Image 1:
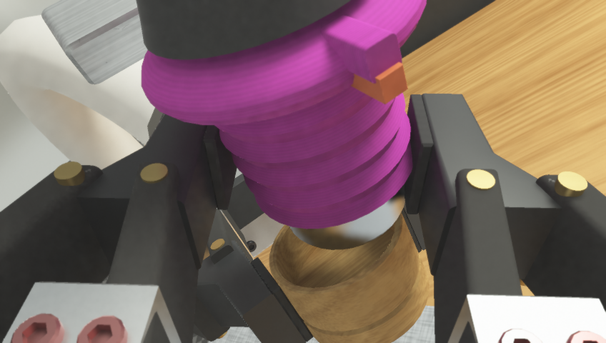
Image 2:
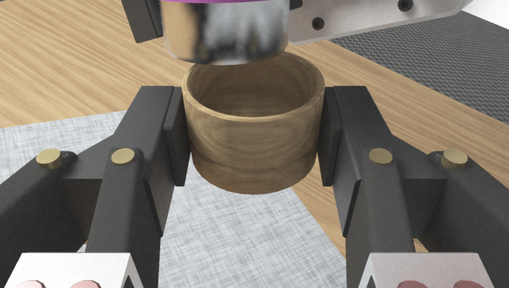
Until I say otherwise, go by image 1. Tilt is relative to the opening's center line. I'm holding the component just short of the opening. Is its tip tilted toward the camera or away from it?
Away from the camera.

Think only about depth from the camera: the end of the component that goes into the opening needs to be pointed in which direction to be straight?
Toward the camera

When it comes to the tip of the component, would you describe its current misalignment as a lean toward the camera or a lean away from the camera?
Away

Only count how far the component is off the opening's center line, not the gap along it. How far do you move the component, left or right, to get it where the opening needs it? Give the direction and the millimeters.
6.9 mm left

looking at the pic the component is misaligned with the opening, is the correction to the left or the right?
to the left

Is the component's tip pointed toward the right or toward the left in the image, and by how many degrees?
Toward the left, 3°

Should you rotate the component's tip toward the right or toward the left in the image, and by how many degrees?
Toward the right, 3°

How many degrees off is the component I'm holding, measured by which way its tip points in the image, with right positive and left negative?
-3°
